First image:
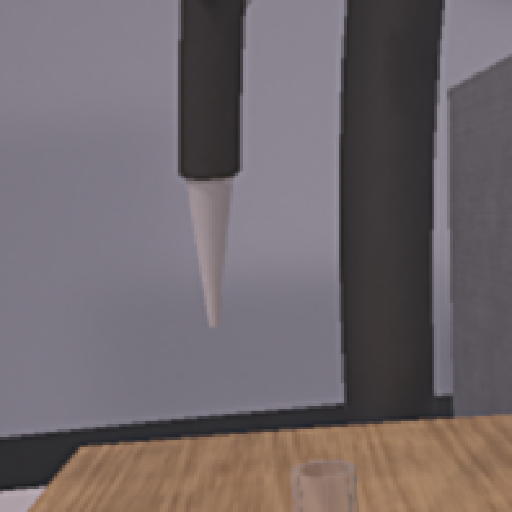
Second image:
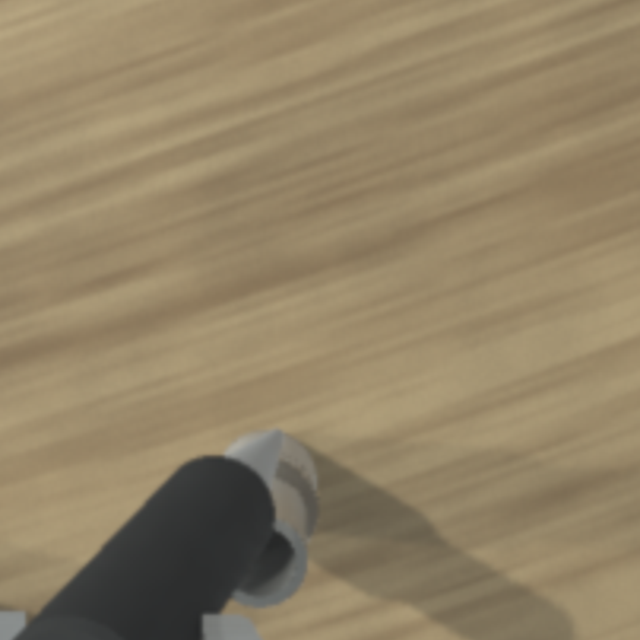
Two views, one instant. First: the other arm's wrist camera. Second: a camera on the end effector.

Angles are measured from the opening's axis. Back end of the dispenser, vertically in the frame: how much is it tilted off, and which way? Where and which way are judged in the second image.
6.0°, down
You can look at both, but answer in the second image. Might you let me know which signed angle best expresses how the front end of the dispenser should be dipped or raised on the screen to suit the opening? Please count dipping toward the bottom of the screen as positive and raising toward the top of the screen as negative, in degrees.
+6.0°
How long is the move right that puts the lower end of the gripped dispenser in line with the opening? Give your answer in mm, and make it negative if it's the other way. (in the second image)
-2.8
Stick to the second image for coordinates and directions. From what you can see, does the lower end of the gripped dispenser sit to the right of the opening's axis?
Yes
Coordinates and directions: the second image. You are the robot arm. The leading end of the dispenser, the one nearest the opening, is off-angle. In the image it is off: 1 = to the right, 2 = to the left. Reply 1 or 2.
1
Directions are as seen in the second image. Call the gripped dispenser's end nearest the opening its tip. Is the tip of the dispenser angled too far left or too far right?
Too far right
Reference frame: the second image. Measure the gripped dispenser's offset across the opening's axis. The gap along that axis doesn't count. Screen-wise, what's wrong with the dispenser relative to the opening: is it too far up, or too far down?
It's too far up on the screen.
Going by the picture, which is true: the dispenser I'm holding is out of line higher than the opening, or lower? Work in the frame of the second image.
higher
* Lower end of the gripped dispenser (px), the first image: (214, 325)
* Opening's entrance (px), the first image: (322, 469)
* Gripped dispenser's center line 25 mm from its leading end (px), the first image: (210, 227)
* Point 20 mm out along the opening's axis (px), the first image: (317, 389)
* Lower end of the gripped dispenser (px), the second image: (276, 436)
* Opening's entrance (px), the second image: (259, 561)
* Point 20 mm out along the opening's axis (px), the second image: (257, 589)
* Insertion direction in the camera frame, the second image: [0.11, 0.08, 0.99]
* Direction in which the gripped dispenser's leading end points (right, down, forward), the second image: [0.29, -0.03, 0.96]
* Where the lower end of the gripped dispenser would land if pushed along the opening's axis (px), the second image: (278, 404)
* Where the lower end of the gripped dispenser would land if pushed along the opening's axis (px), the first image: (226, 464)
